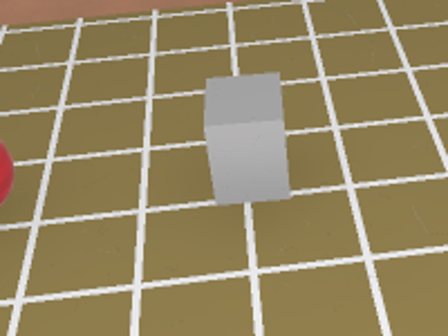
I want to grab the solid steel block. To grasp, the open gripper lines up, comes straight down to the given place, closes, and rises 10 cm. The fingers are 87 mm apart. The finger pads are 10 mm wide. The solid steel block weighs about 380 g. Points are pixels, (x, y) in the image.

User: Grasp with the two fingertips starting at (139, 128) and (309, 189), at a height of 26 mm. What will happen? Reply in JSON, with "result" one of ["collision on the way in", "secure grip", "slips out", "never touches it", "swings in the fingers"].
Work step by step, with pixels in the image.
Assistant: Way in: clear.
The fingers overlap it by 16 mm from their tips.
They meet a corner or a slope.
That's too steep for friction to hold.
Answer: {"result": "slips out"}
